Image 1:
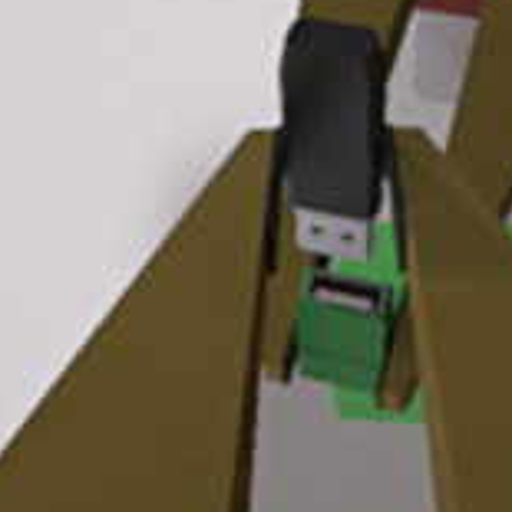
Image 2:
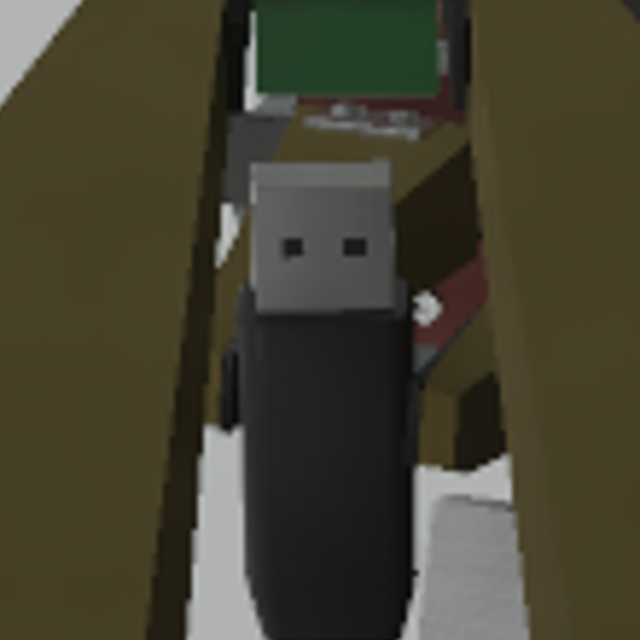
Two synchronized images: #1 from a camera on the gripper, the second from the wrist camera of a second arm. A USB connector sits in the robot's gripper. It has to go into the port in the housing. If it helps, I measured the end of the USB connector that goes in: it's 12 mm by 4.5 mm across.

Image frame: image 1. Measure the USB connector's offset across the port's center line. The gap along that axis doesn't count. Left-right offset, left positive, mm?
1.3 mm
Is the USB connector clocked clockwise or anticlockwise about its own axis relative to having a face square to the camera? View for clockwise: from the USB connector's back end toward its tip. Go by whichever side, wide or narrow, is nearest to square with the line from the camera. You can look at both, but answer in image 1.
Clockwise
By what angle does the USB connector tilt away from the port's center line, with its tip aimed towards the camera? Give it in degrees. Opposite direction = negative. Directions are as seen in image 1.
0
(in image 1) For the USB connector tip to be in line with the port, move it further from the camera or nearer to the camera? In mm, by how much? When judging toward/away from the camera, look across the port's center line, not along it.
3.9 mm nearer
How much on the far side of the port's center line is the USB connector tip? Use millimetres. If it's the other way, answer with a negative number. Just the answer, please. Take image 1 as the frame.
3.9
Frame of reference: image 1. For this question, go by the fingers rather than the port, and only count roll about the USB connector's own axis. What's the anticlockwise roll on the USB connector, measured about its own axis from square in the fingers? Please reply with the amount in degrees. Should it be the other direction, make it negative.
-17
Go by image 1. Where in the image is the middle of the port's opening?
(345, 291)
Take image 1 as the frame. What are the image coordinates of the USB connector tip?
(336, 245)
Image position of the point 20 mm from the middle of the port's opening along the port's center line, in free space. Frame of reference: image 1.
(343, 213)
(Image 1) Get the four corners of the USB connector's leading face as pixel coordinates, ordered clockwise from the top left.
(305, 228), (374, 243), (368, 263), (297, 248)
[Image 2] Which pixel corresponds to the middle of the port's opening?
(347, 76)
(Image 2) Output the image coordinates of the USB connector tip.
(322, 173)
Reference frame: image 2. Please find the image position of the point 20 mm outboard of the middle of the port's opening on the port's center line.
(351, 281)
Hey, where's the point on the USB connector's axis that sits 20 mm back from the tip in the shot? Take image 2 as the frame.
(327, 377)
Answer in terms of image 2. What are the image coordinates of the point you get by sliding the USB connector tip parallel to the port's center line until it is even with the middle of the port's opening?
(320, 95)
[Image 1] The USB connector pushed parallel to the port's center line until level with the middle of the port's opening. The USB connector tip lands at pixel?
(336, 273)
